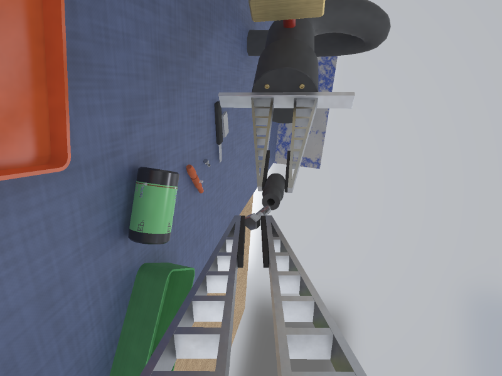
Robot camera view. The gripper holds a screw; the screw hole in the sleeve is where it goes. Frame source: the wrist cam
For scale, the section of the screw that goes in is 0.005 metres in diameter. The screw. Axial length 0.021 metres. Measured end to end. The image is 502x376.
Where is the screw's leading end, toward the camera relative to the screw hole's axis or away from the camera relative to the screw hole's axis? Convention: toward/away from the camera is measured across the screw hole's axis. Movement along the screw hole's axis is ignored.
toward
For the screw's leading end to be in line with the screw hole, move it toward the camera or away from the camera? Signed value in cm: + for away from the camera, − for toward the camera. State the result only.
0.42
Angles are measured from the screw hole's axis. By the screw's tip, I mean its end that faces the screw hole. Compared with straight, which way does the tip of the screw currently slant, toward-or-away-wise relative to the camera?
Toward the camera
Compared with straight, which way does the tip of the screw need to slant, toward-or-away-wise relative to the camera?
Away from the camera
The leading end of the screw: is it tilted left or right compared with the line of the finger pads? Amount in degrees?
29° right
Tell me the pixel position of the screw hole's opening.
(270, 202)
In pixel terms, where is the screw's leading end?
(267, 209)
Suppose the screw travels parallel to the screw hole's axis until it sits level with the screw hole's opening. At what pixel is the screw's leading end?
(271, 196)
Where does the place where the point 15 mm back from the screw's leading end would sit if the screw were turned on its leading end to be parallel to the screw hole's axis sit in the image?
(264, 220)
